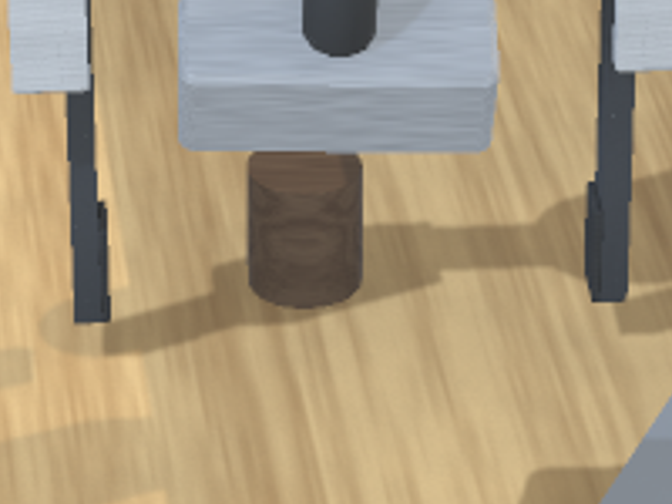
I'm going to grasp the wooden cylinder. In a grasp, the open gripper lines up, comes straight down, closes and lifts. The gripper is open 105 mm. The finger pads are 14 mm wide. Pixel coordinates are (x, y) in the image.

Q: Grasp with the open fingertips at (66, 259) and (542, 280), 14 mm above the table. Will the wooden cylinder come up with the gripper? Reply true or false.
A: false
